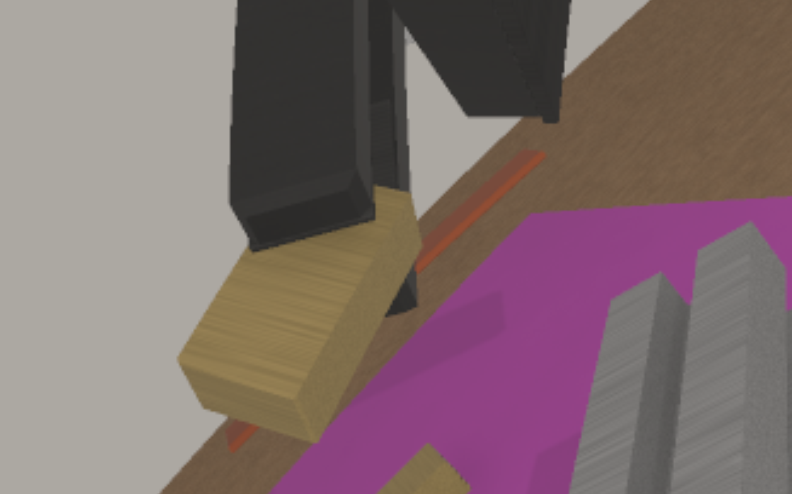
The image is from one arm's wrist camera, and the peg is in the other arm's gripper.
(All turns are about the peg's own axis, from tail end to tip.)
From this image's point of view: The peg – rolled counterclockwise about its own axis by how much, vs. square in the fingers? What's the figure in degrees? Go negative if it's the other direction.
-6
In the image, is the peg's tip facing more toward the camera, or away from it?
toward
